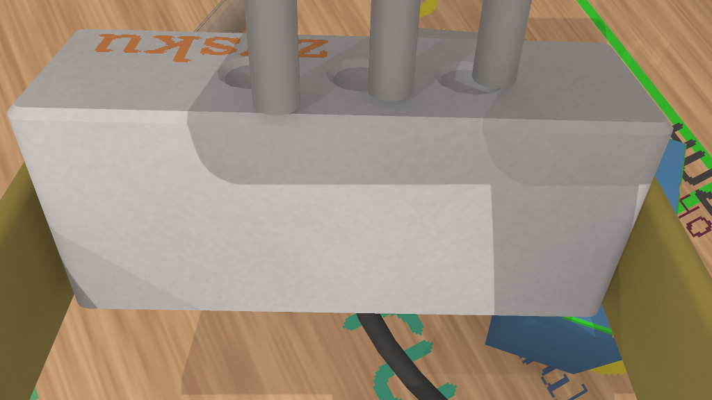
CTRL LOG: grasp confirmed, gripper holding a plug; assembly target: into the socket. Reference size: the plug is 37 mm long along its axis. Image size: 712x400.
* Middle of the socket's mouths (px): (362, 74)
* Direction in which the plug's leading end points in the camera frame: [-0.02, 0.80, 0.60]
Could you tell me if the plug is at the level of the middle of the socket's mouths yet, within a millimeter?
Yes
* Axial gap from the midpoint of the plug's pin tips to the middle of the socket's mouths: 0.4 mm
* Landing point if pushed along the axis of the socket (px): (389, 94)
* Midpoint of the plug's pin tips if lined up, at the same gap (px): (362, 70)
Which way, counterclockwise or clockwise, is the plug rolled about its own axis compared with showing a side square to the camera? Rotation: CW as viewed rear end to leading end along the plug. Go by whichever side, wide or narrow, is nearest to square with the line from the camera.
Counterclockwise
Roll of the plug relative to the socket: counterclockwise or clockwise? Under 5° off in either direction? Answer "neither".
Counterclockwise
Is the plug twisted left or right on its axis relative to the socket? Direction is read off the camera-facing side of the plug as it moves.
Right
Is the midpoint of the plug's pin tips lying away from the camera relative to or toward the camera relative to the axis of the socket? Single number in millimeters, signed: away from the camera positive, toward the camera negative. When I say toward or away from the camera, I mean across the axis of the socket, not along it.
-4.3
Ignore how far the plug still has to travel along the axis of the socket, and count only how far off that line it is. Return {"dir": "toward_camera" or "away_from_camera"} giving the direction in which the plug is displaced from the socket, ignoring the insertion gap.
{"dir": "toward_camera"}
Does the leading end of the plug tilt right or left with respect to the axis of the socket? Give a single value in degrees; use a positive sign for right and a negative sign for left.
+1
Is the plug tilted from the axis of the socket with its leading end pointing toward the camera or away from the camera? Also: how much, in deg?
2° toward
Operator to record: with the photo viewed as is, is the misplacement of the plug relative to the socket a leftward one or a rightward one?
Rightward
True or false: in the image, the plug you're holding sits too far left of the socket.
False
